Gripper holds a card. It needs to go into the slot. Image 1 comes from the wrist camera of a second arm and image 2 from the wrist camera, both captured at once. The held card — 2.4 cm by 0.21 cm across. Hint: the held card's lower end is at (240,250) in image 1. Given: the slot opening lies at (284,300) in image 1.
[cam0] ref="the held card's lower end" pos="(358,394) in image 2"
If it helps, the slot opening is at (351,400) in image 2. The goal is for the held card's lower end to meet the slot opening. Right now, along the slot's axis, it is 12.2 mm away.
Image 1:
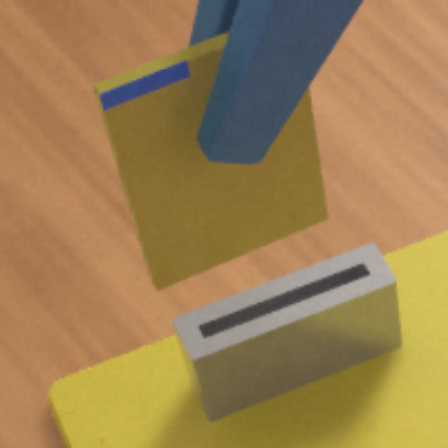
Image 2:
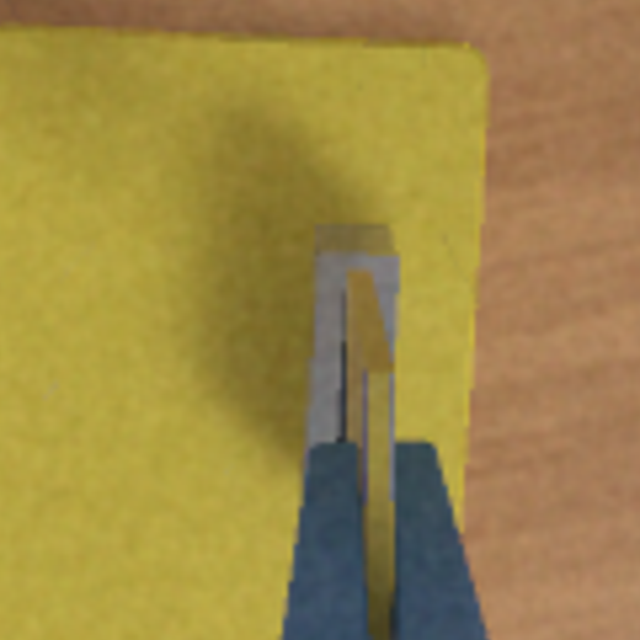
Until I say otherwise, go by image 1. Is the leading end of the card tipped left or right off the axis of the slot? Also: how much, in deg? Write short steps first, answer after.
Leading end at (240,250)
30 mm back along its center line: (199,64)
If it were straight, that would be at (199,64)
The difference has a component of 0.0 px right
At about 9.05 px/mm, that's 0.0 / 9.05 = 0.0 mm
Its rear end leans asin(0.0 / 30) = 0° that way
Final answer: 0 degrees

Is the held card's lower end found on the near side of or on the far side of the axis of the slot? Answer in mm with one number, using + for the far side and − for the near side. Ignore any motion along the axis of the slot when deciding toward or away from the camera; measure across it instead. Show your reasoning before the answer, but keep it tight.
Image 1: leading end at (240,250), slot at (284,300)
Image 2: leading end at (358,394), slot at (351,400)
Let g be the gap along the axis, d the offset away from image 1's camera, and s the offset to the right in image 1
s ≈ -4.4 mm
In image 1 it looks 7.1 mm out along the axis: 0.66 g + 0.75 d + 0.01 s = 7.1
In image 2 it looks 0.7 mm across the axis (right is positive): 0.91 d - 0.41 s = 0.7
Solving: g = 12.2 mm, d = -1.2 mm
Final answer: -1.2

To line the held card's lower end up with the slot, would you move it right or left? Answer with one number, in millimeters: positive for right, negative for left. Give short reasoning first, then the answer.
Leading end at (240,250), slot at (284,300)
Gap along the axis ≈ 12.2 mm
Pushed straight in, it lands at (254,312)
Its miss has a component of 32.5 px left
Scale that way ≈ 7.47 px/mm
Offset = 32.5 / 7.47 = 4.4 mm
Final answer: +4.4

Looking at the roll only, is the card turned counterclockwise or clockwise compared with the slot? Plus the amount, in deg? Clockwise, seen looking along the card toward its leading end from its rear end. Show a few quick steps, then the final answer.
Across its leading end, its midline runs from (154,286) to (325,214)
Matched to the slot, that would run from (152,283) to (327,218)
So it's rolled about 3° counterclockwise
Final answer: 3 degrees counterclockwise
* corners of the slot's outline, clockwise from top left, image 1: (197,326), (363,262), (370,274), (203,338)
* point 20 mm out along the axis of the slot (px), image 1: (264,193)
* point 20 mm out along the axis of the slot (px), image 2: (362,469)
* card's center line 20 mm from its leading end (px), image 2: (371,469)
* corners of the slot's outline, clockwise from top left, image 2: (345,281), (370,282), (357,514), (332,514)
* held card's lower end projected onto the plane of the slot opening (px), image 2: (352,357)
